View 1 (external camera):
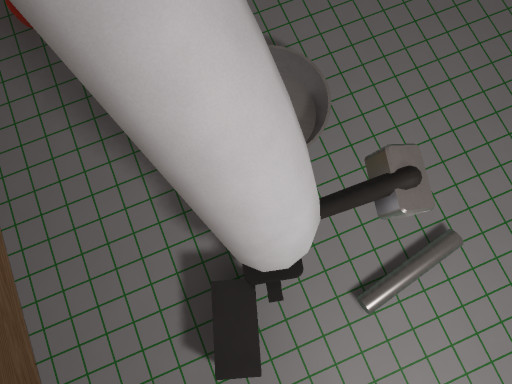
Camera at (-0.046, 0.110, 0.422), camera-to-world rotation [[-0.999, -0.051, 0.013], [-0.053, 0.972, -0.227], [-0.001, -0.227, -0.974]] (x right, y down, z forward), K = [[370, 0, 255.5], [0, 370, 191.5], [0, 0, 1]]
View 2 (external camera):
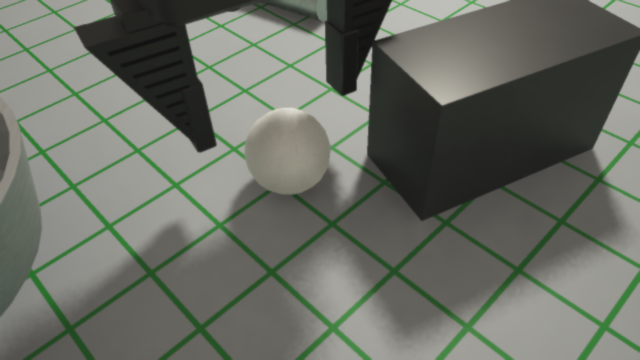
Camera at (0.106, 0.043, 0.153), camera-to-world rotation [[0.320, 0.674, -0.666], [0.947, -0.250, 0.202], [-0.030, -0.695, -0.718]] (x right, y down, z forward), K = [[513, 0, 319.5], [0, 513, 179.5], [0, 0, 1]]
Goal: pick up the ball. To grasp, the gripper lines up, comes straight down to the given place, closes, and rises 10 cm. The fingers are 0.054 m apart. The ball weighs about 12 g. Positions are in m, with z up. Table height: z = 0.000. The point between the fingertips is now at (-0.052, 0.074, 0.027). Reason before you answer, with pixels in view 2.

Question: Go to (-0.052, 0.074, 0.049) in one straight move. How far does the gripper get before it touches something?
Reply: Path of the gripper's tip: (275, 112) to (269, 65)
Height above the table: 0.027 m to 0.049 m
Nothing is in the way.
Answer: All the way
